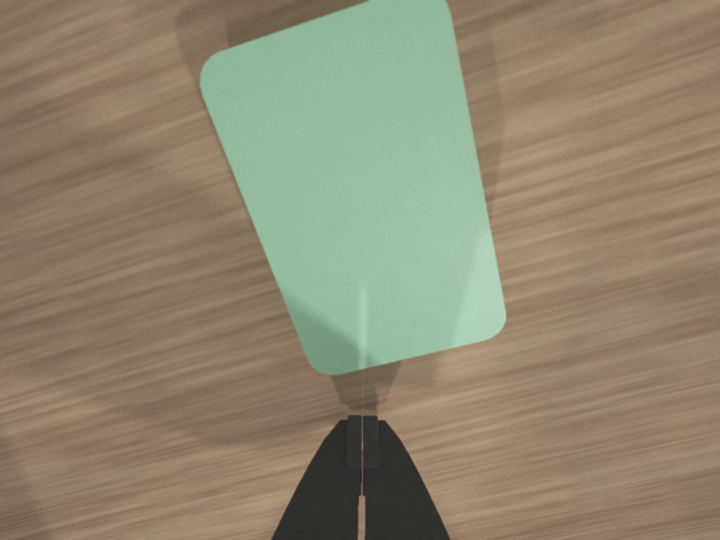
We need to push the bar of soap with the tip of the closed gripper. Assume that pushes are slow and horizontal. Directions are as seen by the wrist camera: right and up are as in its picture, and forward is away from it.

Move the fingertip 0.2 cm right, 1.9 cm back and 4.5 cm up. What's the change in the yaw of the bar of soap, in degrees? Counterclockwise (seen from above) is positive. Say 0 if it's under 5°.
0
